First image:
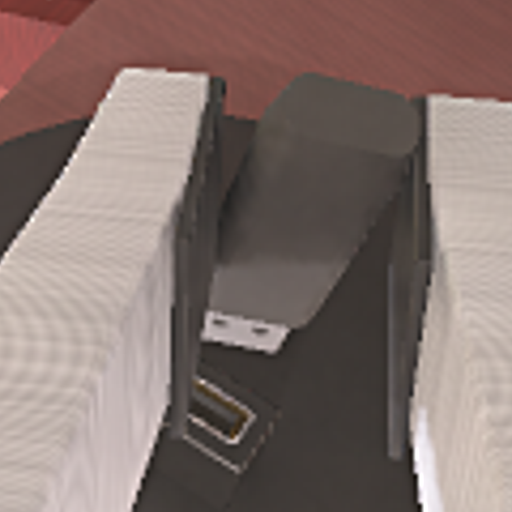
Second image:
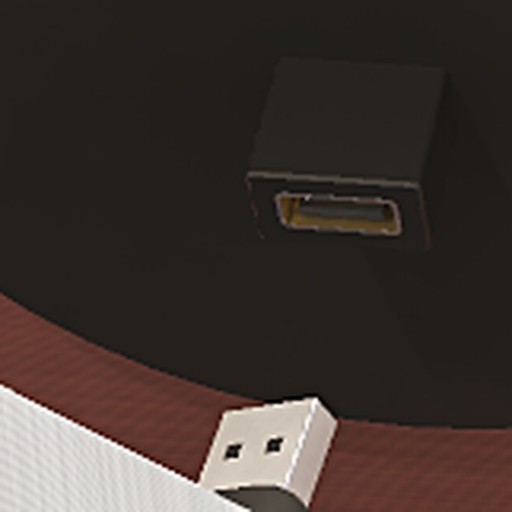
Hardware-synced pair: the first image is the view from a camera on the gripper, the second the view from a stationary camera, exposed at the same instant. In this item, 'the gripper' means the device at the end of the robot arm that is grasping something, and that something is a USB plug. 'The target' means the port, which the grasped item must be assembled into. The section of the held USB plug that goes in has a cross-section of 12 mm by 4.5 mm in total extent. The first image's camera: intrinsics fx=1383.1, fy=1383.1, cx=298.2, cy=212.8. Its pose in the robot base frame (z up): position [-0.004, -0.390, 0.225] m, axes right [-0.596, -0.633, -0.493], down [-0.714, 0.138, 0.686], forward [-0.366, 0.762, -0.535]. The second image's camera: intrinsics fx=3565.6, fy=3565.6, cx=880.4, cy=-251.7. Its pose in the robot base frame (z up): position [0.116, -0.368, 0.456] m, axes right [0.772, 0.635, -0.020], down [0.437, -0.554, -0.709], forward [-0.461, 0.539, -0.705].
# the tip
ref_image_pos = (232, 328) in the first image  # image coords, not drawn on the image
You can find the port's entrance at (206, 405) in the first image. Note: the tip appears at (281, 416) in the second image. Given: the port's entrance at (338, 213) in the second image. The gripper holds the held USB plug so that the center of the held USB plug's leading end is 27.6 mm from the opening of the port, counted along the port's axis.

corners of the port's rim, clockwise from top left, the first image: (179, 369), (251, 414), (233, 441), (160, 395)
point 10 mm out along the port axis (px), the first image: (216, 377)
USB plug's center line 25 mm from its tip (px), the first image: (280, 244)
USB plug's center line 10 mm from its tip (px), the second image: (252, 495)
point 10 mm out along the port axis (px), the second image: (319, 286)
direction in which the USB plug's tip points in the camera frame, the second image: [0.18, -0.69, 0.70]
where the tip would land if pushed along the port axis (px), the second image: (335, 207)
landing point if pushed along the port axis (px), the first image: (203, 411)
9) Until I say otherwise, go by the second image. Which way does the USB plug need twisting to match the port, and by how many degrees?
Clockwise, 25°
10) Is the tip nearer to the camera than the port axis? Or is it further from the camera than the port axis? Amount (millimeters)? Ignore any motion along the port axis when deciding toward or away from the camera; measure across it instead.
nearer, 1.0 mm
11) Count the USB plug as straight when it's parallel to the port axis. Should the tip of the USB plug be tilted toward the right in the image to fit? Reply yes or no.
no
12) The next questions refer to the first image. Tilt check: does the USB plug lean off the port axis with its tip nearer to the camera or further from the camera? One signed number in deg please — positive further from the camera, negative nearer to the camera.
+2
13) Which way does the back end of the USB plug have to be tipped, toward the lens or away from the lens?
Away from the lens
